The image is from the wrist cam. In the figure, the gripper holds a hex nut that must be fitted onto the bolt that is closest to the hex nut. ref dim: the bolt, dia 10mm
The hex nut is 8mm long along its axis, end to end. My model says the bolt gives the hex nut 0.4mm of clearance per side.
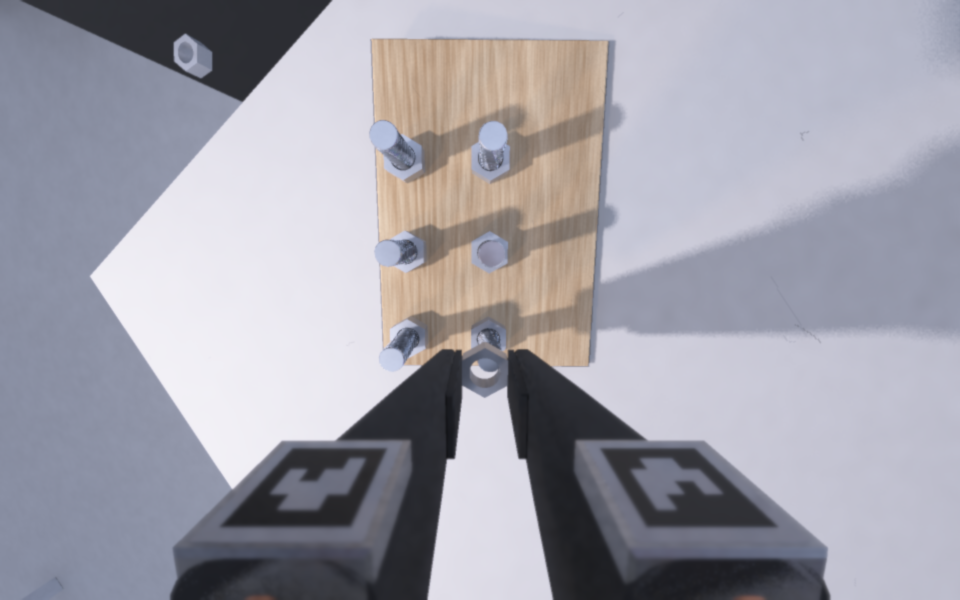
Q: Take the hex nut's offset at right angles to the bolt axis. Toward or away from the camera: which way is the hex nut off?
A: Away from the camera
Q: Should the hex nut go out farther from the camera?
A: No
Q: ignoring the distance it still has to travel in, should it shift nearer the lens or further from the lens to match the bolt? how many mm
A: nearer the lens, 1.5 mm
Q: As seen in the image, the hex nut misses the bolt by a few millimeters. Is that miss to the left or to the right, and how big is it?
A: To the left, 2.3 mm
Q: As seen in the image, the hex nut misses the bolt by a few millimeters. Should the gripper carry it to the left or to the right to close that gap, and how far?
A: To the right, 2.3 mm
